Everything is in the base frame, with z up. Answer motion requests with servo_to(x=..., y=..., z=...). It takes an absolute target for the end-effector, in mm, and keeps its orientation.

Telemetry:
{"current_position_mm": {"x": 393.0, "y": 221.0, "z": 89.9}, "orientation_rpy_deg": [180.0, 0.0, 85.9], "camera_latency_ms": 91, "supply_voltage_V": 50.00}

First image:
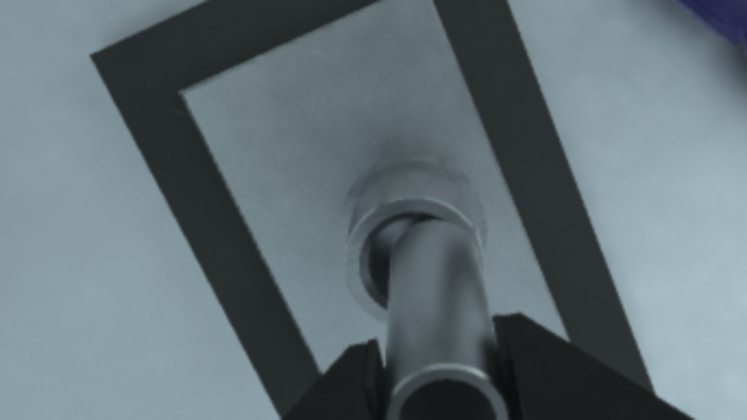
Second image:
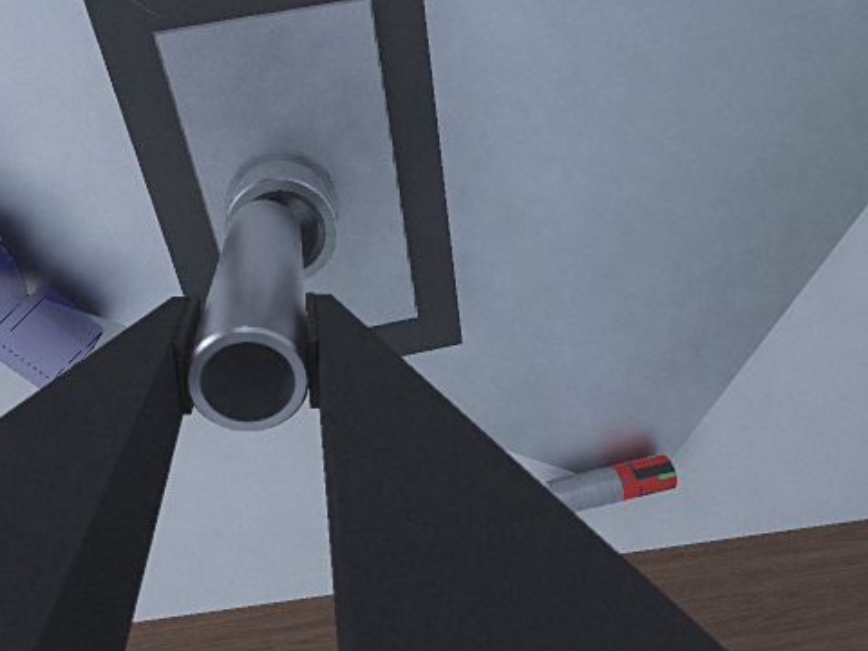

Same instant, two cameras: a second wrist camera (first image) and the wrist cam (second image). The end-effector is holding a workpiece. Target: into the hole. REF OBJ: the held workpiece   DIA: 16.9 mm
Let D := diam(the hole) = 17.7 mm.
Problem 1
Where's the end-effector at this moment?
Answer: {"x": 393.0, "y": 221.0, "z": 89.9}
